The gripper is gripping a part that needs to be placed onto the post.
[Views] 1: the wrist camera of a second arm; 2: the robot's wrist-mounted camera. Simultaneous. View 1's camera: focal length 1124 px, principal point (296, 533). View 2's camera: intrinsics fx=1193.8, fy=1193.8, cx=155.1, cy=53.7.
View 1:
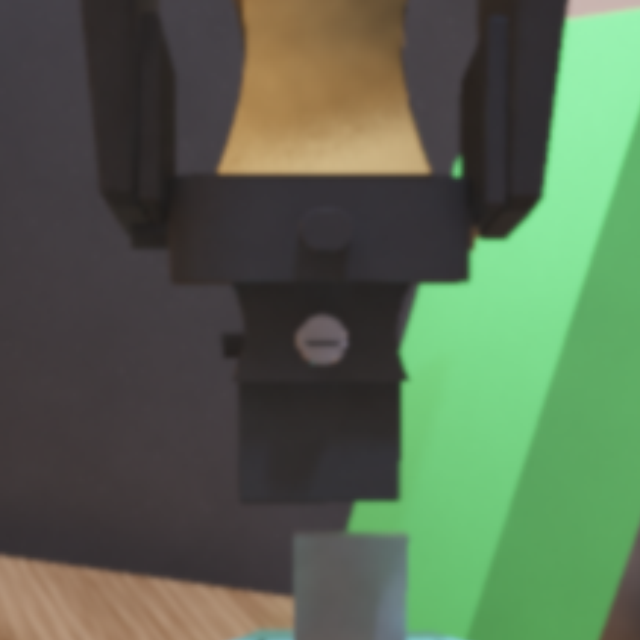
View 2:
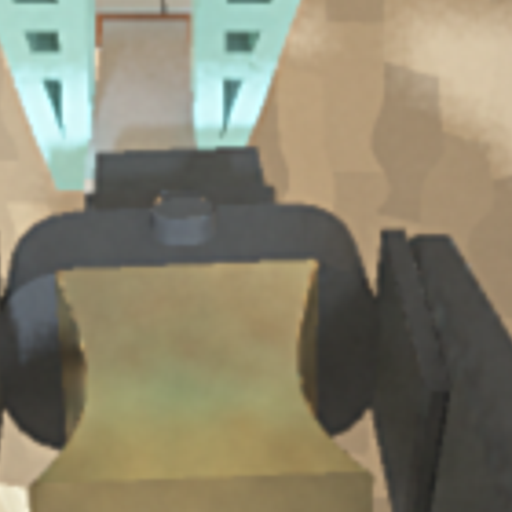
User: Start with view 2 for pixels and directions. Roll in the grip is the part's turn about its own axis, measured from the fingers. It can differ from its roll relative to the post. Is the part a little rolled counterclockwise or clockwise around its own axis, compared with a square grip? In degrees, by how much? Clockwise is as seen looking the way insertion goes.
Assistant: 2° counterclockwise
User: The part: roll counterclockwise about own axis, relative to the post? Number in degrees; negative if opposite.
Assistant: 2
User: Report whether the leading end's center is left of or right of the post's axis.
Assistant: Right
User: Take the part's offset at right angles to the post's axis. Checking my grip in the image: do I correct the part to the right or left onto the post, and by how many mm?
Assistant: Left, 3.7 mm
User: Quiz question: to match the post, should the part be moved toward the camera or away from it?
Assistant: Away from it
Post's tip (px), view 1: (350, 533)
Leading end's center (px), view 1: (317, 497)
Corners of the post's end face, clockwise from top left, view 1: (293, 530), (406, 531), (409, 536), (294, 535)
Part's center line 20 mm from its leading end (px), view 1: (318, 297)
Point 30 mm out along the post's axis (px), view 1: (356, 241)
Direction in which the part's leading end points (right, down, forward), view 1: [0.00, 0.98, 0.19]
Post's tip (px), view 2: (141, 189)
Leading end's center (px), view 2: (177, 177)
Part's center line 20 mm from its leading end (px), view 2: (184, 284)
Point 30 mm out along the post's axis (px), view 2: (137, 361)
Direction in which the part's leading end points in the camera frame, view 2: [-0.01, -0.36, 0.93]
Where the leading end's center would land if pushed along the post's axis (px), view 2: (176, 158)
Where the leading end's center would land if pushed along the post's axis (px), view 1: (317, 539)
